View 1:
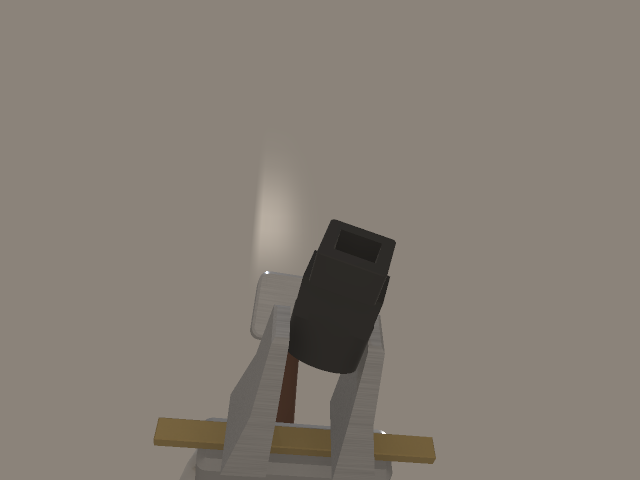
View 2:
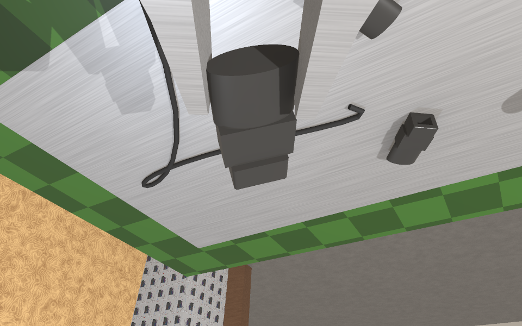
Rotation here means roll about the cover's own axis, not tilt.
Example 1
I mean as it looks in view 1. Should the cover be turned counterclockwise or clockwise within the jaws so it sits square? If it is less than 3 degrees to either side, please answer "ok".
counterclockwise
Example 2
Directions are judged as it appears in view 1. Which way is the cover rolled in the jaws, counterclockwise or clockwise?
clockwise
